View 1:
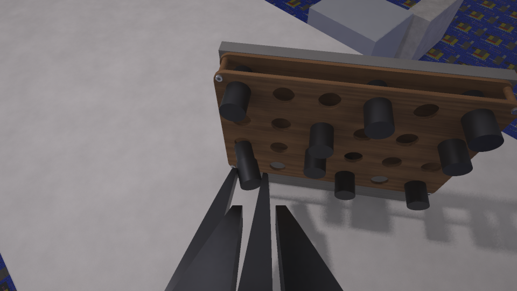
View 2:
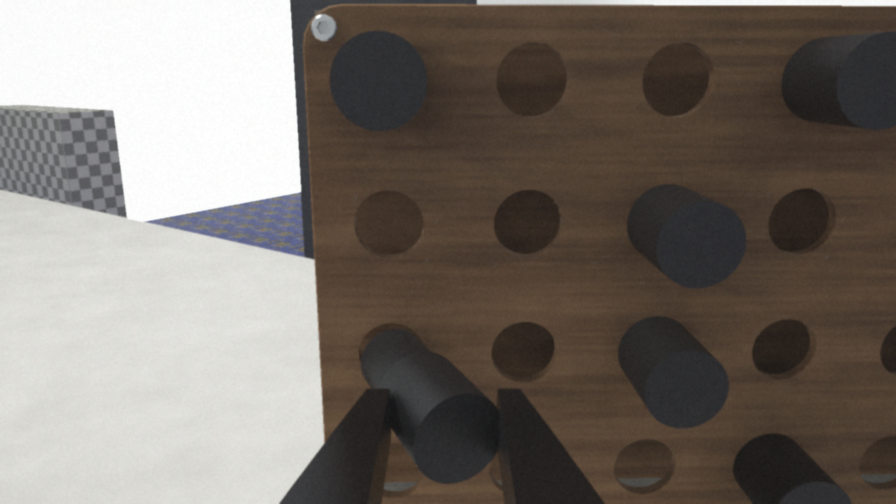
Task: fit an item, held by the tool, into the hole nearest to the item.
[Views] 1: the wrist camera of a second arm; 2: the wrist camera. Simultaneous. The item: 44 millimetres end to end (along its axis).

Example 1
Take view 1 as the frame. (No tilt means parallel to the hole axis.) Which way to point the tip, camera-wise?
Toward the camera.
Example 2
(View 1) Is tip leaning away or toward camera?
away
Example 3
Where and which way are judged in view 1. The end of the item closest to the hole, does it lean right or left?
It leans left.
